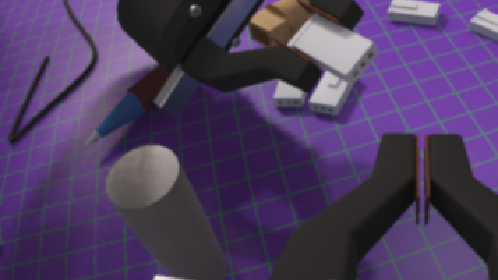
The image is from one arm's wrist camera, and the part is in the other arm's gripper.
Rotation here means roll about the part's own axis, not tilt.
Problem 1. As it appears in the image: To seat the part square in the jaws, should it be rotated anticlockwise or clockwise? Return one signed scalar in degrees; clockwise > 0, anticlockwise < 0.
-9.6

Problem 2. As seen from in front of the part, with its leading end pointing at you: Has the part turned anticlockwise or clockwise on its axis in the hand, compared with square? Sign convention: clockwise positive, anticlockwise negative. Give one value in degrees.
9.6

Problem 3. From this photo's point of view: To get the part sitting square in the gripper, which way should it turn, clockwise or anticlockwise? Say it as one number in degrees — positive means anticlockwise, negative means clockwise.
9.6

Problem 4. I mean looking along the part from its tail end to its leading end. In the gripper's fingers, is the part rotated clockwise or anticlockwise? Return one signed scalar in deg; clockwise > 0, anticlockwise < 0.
-9.6
